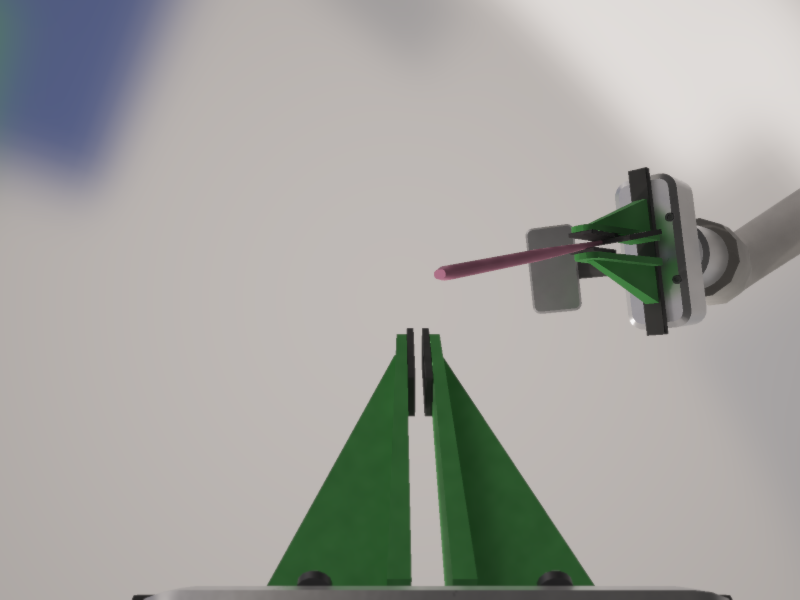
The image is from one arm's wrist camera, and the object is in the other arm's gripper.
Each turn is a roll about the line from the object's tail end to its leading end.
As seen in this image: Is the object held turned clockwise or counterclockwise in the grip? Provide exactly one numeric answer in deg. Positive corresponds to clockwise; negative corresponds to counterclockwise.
0
